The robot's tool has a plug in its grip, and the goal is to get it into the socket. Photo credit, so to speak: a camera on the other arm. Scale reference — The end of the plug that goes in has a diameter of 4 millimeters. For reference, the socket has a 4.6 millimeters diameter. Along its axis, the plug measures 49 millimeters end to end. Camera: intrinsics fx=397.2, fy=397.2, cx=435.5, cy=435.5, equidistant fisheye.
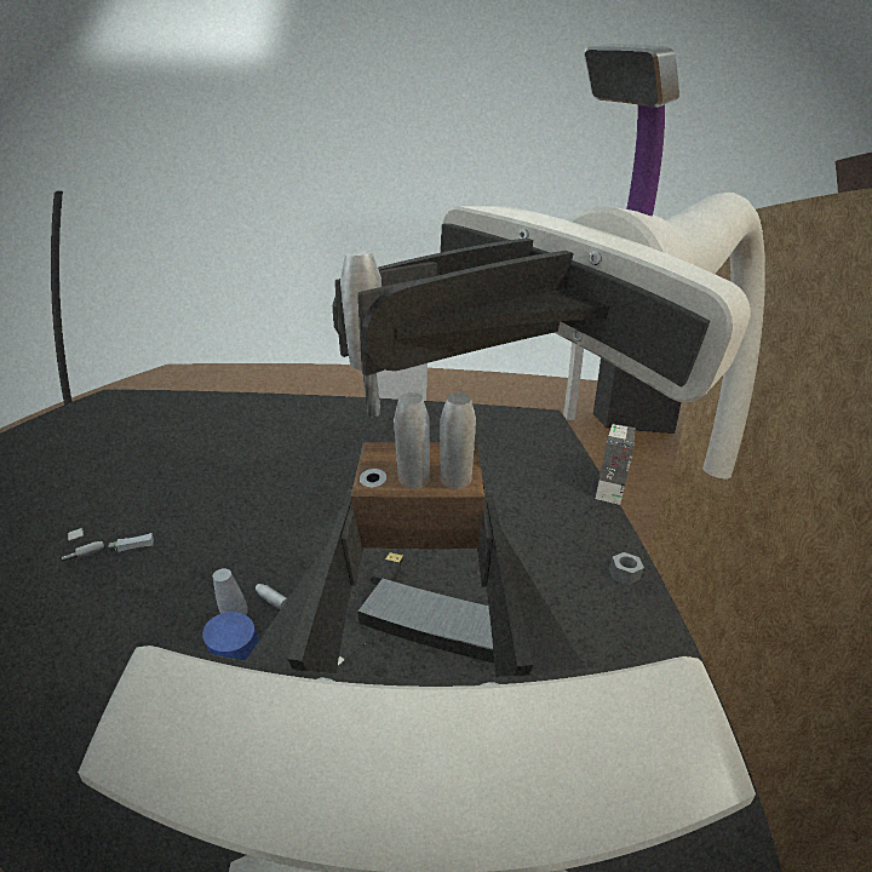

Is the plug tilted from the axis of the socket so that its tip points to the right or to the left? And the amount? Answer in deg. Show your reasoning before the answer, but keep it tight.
Tip at (374, 414)
30 mm back along its center line: (364, 321)
If it were straight, that would be at (365, 321)
The difference has a component of 1.2 px to the left
At about 3.76 px/mm, that's 1.2 / 3.76 = 0.3 mm
Its back end leans asin(0.3 / 30) = 1° that way, so its tip points to the right
Answer: right, 1 deg
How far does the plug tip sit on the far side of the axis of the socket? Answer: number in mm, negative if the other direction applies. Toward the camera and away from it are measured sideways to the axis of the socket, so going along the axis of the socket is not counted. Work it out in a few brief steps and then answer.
Tip at (374, 414), socket at (373, 477)
Gap along the axis ≈ 23.2 mm
Pushed straight in, it lands at (380, 472)
Its miss has a component of 4.7 px further from the camera
Scale that way ≈ 1.98 px/mm
Offset = 4.7 / 1.98 = 2.4 mm
Answer: 2.4
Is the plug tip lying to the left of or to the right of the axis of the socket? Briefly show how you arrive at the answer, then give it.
Tip at (374, 414), socket at (373, 477)
Gap along the axis ≈ 23.2 mm
Pushed straight in, it lands at (380, 472)
Its miss has a component of 8.4 px to the right
Scale that way ≈ 2.97 px/mm
Offset = 8.4 / 2.97 = 2.8 mm
Answer: right
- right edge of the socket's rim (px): (379, 476)
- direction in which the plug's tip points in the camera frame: [0.01, 0.80, 0.60]
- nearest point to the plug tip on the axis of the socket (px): (365, 420)
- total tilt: 1 deg
